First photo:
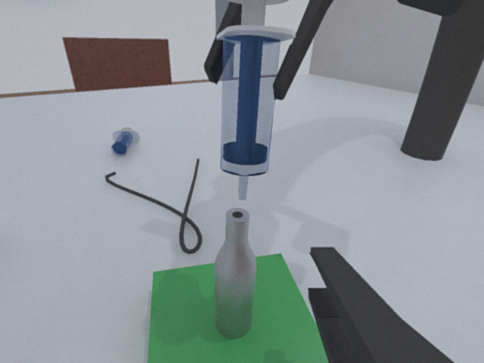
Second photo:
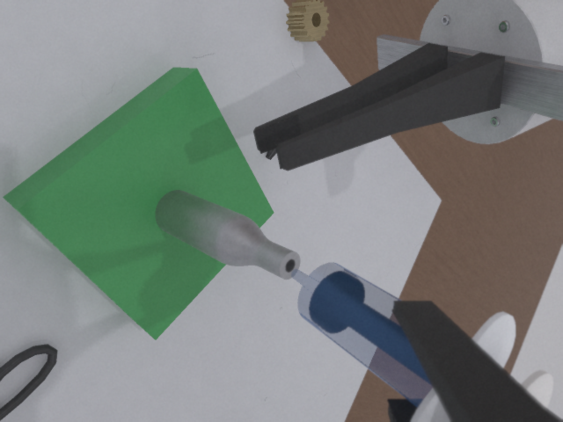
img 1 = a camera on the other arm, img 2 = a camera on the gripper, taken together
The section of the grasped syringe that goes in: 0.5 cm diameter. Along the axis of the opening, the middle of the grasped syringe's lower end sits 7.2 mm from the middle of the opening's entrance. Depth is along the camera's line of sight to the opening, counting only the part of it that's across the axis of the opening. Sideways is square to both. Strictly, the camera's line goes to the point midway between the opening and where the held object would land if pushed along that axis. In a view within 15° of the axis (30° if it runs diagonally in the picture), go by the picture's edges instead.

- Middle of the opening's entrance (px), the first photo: (237, 214)
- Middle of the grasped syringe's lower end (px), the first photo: (242, 198)
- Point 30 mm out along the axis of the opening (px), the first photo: (239, 162)
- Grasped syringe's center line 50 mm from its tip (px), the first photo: (248, 97)
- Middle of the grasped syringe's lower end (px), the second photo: (294, 273)
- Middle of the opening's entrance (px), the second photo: (290, 265)
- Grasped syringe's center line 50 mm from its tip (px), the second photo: (393, 339)
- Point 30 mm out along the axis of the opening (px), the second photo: (348, 292)
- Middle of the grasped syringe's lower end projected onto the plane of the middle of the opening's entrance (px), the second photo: (282, 267)
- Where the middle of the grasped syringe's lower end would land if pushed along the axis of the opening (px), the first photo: (241, 210)

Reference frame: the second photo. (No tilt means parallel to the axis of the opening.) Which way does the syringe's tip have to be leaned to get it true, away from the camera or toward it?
Toward

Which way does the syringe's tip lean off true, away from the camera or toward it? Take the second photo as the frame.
Away

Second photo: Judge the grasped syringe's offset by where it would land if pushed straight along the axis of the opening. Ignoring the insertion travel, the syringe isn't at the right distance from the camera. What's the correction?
Move it farther from the camera.

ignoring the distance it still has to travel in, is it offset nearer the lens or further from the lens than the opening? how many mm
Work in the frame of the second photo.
nearer the lens, 4.2 mm

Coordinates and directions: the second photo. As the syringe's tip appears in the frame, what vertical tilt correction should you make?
Tip tilted down
